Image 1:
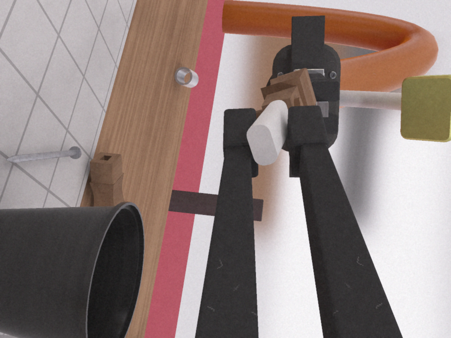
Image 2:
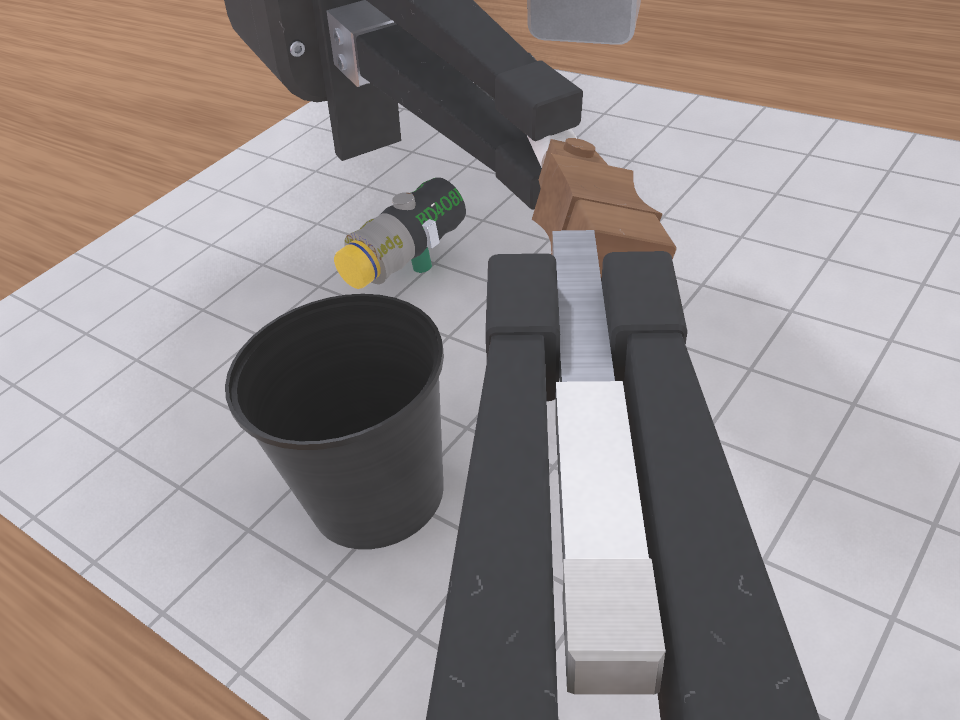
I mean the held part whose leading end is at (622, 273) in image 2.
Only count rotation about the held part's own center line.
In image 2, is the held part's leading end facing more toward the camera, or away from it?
toward

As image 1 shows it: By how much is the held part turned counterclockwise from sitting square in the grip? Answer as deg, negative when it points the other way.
17
